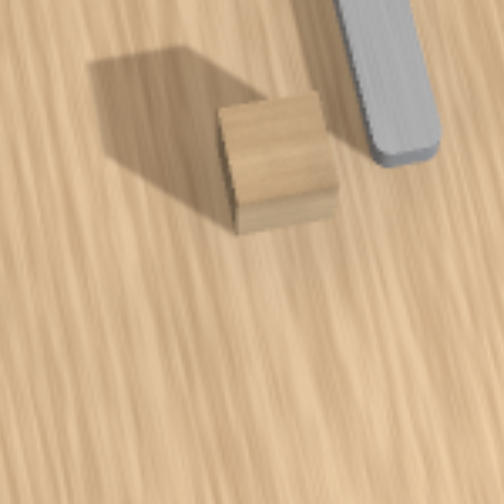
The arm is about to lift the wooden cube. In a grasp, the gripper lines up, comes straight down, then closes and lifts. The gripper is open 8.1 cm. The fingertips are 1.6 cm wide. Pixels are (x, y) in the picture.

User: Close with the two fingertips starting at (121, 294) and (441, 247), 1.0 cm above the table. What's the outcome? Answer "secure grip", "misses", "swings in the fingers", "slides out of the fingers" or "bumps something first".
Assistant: misses
